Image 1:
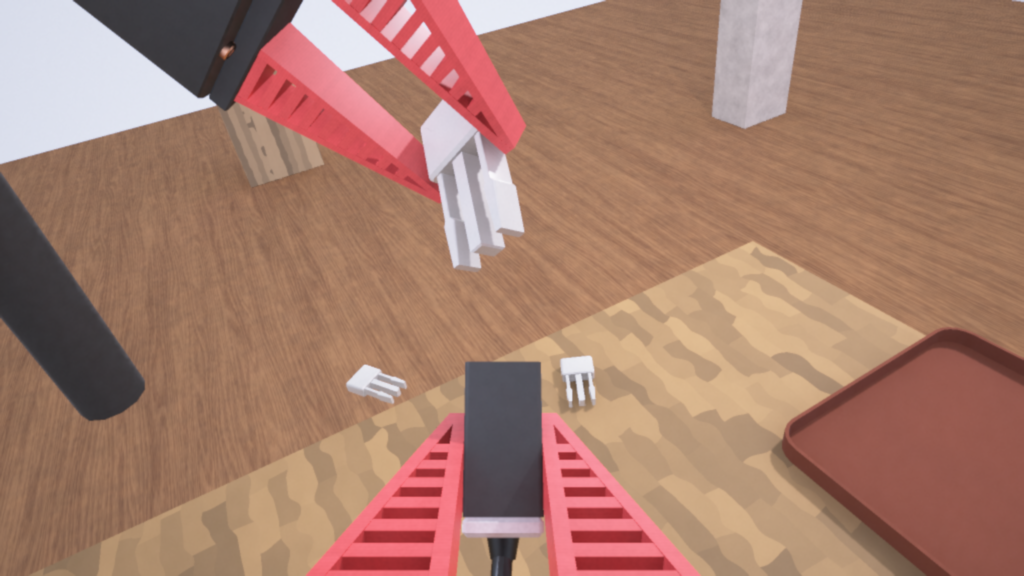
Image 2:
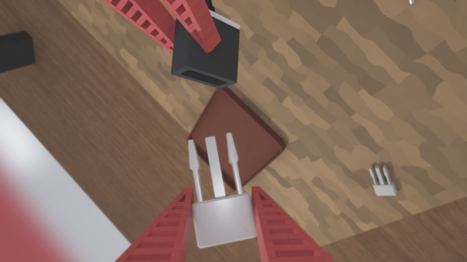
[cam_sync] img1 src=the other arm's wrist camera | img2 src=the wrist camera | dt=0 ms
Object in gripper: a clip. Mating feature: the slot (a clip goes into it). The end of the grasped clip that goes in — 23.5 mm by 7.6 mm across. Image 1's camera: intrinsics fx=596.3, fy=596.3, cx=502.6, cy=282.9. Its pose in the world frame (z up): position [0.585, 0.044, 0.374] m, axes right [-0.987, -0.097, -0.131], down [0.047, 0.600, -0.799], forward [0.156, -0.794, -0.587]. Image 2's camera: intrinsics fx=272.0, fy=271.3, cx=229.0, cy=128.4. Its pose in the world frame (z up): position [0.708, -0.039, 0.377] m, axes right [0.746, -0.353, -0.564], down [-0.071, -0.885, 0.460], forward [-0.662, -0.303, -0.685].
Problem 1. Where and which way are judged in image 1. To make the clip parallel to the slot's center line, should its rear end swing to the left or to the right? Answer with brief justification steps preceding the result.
Tip at (488, 251)
30 mm back along its center line: (467, 156)
If it were straight, that would be at (488, 145)
The difference has a component of 21.5 px to the left
At about 3.69 px/mm, that's 21.5 / 3.69 = 5.8 mm
Its rear end leans asin(5.8 / 30) = 11° that way, so its tip points to the right
=> right
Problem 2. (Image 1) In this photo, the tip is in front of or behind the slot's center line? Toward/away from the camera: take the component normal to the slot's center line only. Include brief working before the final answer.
Image 1: tip at (488, 251), slot at (503, 372)
Image 2: tip at (210, 138), slot at (204, 78)
Let g be the gap along the axis, d the offset away from image 1's camera, and s the offset to the right in image 1
s ≈ -3.8 mm
In image 1 it looks 30.4 mm out along the axis: 0.99 g - 0.14 d = 30.4
In image 2 it looks 4.7 mm across the axis (right is positive): 0.85 d - 0.52 s = 4.7
Solving: g = 31.2 mm, d = 3.2 mm
=> behind
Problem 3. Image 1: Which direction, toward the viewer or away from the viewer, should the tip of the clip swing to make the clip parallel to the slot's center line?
away
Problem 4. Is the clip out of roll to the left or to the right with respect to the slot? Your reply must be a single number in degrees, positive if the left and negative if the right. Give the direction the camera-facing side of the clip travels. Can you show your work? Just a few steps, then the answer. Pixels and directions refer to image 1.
Across its tip, its midline runs from (475, 248) to (499, 253)
Matched to the slot, that would run from (473, 253) to (502, 248)
So it's rolled about 38° to the right
=> -38
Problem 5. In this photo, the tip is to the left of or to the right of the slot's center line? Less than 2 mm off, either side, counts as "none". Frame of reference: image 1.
left
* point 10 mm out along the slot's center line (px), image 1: (503, 330)
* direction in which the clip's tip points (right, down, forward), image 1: [0.20, 0.89, -0.42]
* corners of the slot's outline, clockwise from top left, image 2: (179, 74), (188, 69), (228, 82), (218, 86)
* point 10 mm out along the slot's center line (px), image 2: (203, 97)
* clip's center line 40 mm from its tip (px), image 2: (224, 221)
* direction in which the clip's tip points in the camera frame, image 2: [-0.19, -0.96, 0.22]
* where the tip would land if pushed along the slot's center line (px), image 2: (214, 78)
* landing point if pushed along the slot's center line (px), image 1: (487, 374)
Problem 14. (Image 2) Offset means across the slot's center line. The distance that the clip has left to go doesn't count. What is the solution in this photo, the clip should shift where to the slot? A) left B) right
A
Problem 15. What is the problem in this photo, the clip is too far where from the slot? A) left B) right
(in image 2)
B
